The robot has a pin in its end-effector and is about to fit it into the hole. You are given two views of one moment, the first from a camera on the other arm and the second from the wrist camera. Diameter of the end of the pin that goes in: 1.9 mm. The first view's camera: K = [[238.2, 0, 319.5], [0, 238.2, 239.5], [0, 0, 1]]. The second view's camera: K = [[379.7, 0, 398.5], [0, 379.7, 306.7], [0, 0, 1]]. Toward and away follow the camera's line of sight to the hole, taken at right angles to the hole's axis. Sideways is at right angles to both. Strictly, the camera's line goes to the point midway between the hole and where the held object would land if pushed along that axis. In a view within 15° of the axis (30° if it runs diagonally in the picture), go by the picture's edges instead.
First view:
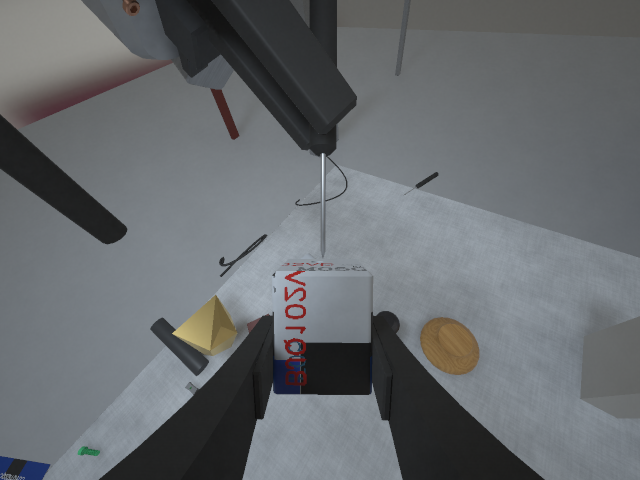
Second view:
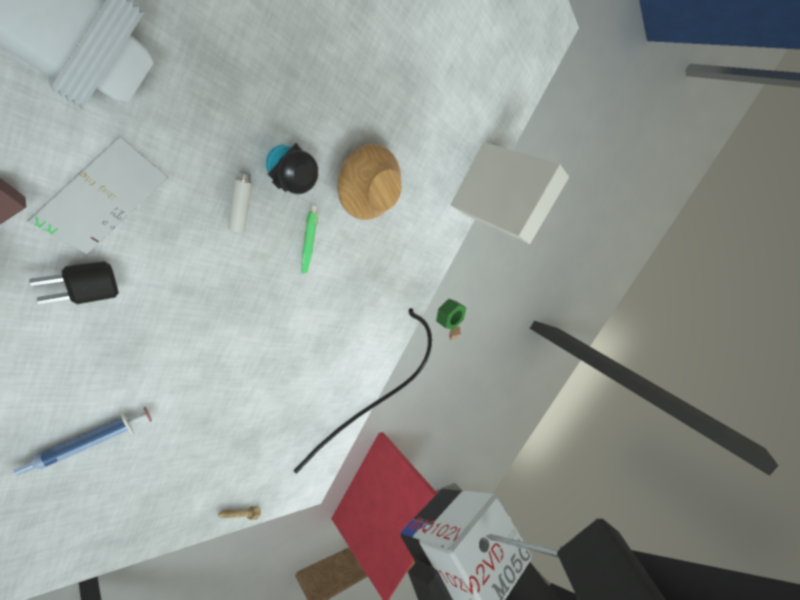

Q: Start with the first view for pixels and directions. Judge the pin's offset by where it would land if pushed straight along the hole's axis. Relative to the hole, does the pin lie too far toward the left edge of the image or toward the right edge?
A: It lies too far toward the right edge.
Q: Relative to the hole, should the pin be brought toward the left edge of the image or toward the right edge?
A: It should be brought toward the left edge.
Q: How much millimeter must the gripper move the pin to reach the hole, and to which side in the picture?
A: 2.0 mm to the left
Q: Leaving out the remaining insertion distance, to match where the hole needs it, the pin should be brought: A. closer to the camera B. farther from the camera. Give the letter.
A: A
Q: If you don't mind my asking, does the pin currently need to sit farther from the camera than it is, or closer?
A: closer
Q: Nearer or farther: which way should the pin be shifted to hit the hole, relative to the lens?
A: Nearer
